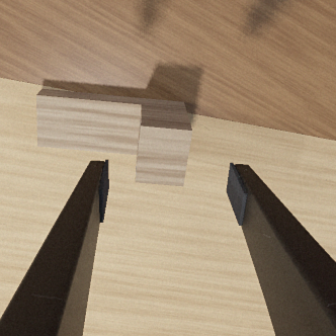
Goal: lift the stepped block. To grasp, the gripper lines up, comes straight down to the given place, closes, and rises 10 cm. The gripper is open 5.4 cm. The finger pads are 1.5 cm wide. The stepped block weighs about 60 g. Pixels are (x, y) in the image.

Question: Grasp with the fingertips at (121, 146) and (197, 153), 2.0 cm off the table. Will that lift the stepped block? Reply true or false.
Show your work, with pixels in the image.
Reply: Way in: clear.
The fingers overlap it by 3.1 cm from their tips.
Width at the pads: 3.0 cm
Once gripped, the pads press on it head-on.
Weight: about 60 g
Center of mass: (132, 132), 2.2 cm horizontally from the middle of where it's gripped
The pads can hold that.
Answer: true
